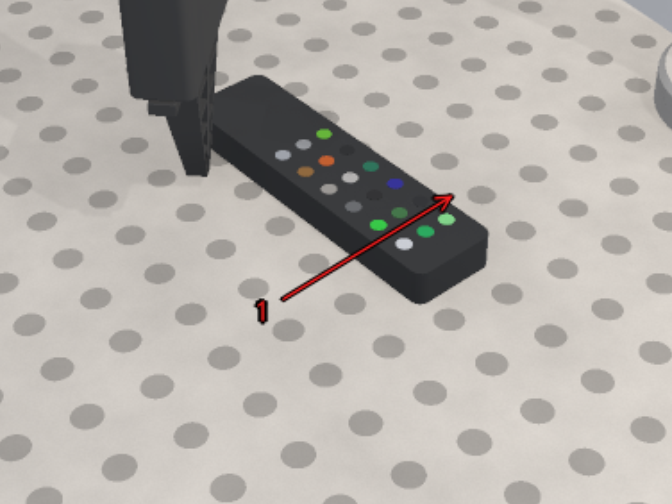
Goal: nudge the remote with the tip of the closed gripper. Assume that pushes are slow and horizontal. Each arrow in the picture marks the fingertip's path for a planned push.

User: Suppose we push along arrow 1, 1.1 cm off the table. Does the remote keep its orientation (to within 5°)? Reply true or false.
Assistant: false
